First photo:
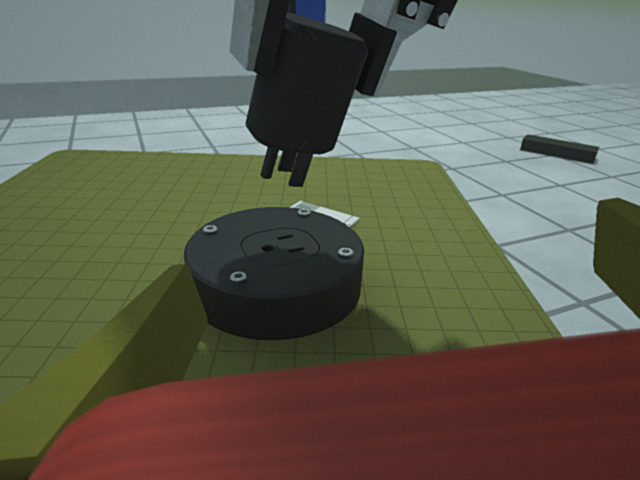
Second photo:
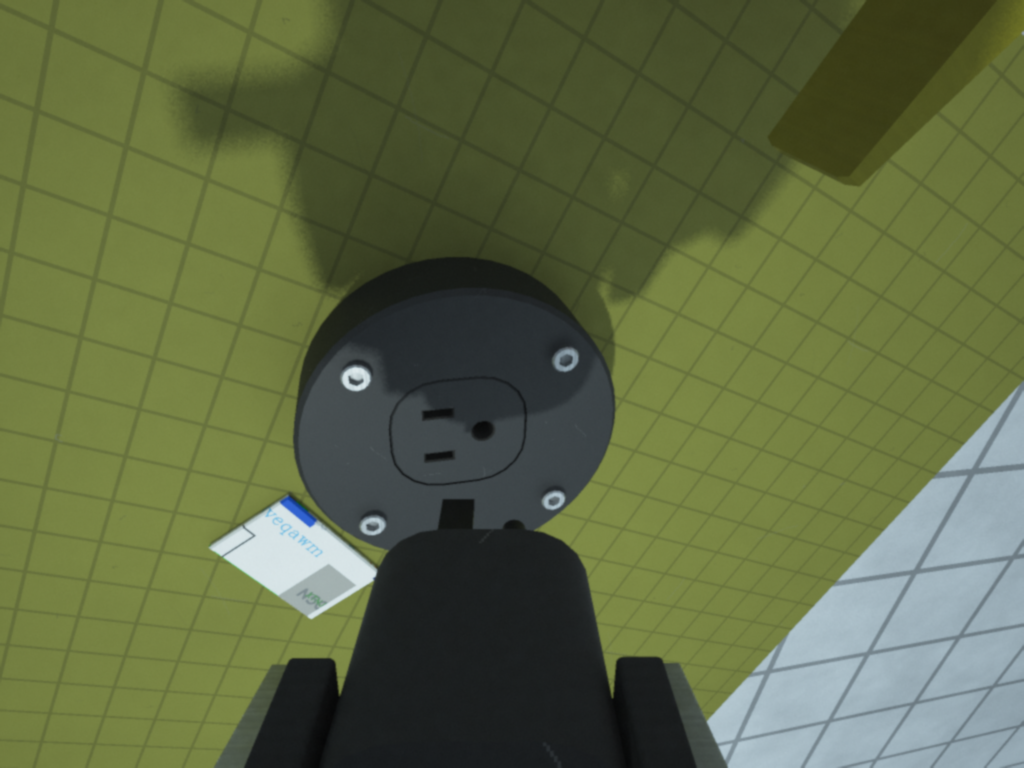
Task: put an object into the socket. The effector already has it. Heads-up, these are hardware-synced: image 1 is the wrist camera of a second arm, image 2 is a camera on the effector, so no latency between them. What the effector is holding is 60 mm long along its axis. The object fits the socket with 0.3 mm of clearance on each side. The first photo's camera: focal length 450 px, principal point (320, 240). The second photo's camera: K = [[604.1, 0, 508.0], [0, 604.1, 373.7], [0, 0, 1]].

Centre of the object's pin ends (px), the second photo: (484, 528)
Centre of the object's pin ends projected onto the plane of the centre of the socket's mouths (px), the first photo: (279, 244)
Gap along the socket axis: 32 mm

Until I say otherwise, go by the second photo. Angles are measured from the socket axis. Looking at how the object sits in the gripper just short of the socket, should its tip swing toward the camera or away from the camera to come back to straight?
Its tip should swing 13° toward the camera.

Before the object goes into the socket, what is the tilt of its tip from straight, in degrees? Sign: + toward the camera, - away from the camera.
-13°
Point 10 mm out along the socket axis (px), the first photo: (280, 225)
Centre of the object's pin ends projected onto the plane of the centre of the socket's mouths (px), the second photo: (459, 436)
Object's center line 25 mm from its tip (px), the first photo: (294, 121)
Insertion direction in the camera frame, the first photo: [-0.03, 0.87, 0.48]
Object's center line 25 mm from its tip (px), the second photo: (481, 617)
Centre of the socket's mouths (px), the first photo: (280, 245)

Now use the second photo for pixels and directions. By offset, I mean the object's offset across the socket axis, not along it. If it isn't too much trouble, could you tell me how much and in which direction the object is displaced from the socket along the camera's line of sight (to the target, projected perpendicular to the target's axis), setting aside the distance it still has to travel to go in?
1 mm away from the camera

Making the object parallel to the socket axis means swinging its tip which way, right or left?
Left

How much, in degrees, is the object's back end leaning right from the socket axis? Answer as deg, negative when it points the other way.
-10
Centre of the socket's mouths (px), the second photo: (459, 433)

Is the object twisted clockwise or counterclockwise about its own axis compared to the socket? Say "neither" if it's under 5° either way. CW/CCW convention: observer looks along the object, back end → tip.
neither
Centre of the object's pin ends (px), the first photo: (278, 177)
